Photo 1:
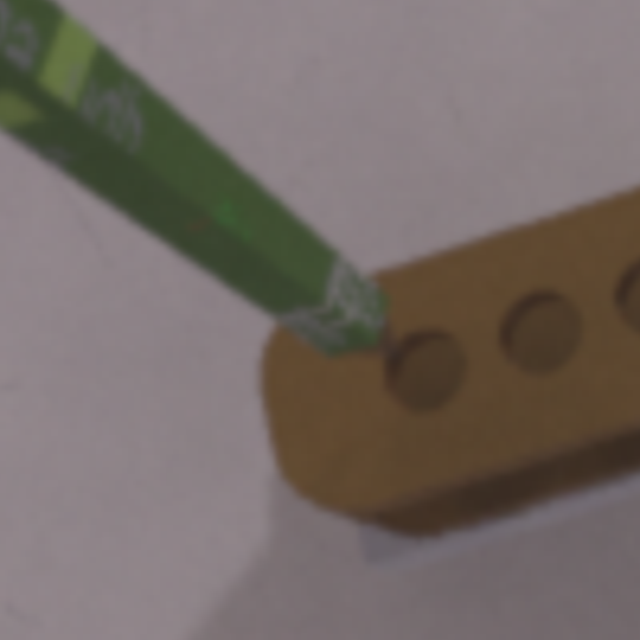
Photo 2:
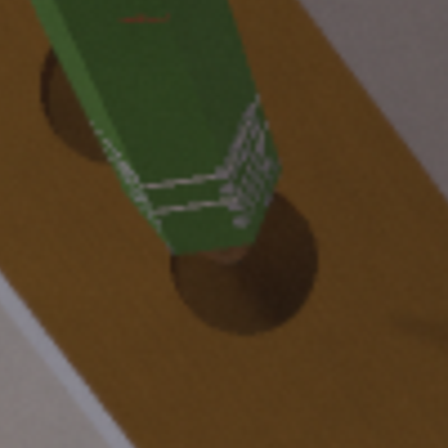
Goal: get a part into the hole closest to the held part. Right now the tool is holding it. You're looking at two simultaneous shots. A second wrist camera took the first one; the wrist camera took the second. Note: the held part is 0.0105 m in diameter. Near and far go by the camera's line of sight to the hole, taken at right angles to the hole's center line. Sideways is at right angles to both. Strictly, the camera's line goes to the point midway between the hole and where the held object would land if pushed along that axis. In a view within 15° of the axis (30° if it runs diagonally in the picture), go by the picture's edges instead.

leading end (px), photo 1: (395,353)
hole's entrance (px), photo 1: (424,370)
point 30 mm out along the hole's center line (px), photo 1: (321,307)
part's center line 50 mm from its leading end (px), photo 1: (252,241)
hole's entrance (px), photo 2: (243,259)
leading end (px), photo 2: (235,259)
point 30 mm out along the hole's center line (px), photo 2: (208,205)
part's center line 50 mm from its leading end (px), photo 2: (149,47)
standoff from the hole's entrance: 7 mm
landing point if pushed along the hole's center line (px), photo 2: (243,271)
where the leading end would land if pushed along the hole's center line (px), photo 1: (418,367)

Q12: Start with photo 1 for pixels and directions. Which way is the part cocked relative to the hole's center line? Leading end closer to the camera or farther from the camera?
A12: farther

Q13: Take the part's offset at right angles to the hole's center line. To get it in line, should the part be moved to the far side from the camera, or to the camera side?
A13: To the camera side, 1 mm.

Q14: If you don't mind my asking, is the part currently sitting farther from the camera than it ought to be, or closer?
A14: farther
